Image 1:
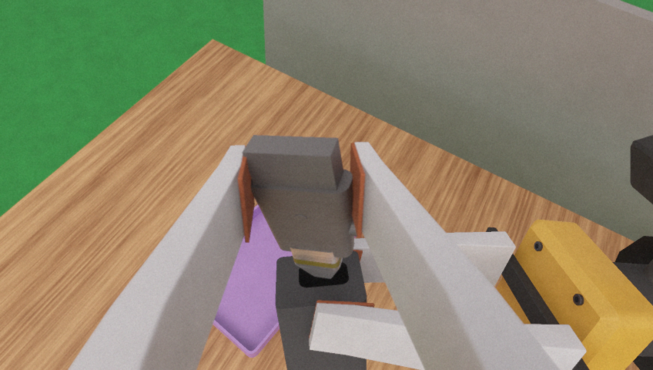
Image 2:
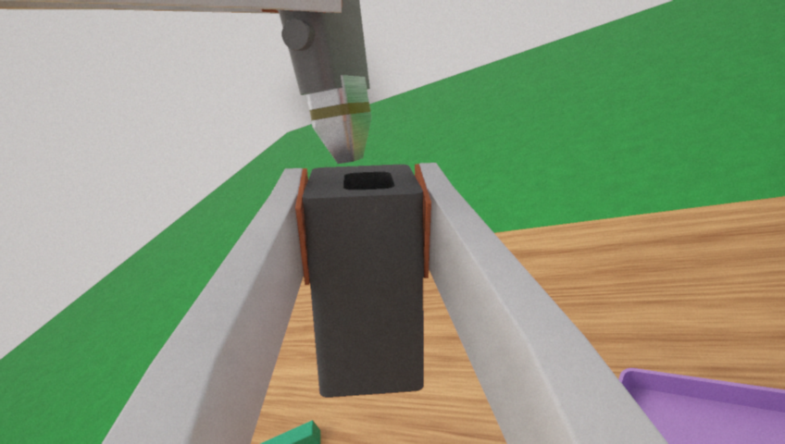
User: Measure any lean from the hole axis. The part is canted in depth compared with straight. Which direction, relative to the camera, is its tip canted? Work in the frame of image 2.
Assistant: Toward the camera
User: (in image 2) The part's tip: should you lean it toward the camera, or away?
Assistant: away
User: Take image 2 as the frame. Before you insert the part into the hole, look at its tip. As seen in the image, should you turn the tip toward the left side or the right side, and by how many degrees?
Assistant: The left side, 8 degrees
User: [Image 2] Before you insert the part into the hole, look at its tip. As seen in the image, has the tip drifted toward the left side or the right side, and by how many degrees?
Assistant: The right side, 8 degrees
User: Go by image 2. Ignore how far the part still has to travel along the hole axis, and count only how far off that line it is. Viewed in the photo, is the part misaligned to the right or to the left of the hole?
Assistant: Left
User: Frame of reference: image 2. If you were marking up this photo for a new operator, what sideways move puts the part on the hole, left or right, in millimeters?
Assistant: Right, 4.7 mm
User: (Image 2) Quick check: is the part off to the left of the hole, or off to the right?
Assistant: It's off to the left.
